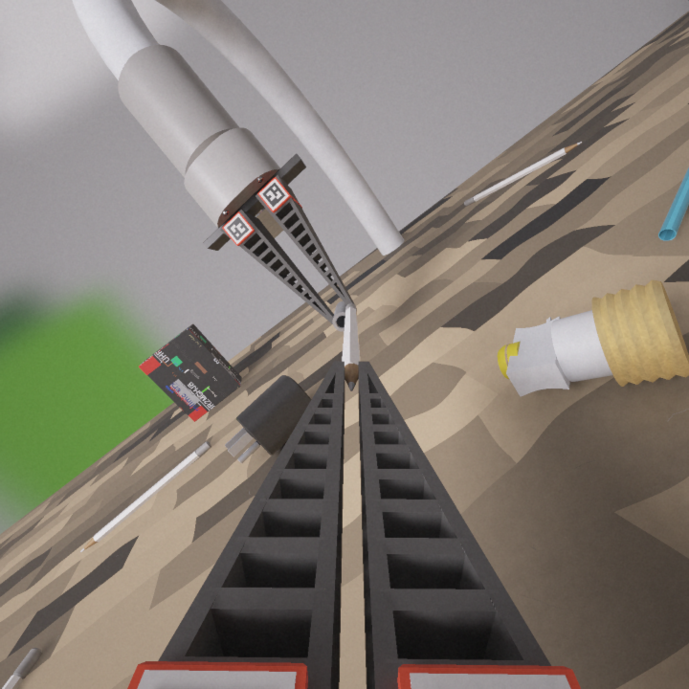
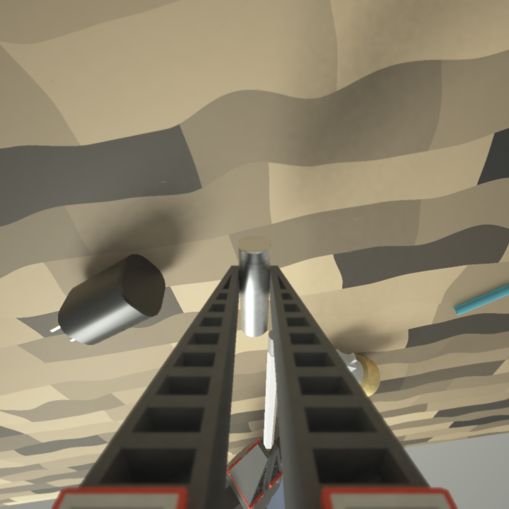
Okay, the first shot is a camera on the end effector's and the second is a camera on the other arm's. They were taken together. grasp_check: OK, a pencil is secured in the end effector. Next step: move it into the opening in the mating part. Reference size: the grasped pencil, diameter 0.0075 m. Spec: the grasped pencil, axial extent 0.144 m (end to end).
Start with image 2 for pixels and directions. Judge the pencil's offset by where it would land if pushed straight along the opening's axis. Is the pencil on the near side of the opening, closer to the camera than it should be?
Yes
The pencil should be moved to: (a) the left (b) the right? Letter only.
a
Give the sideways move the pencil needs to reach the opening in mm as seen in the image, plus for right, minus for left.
-10.8 mm
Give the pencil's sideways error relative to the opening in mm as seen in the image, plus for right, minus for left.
+10.8 mm
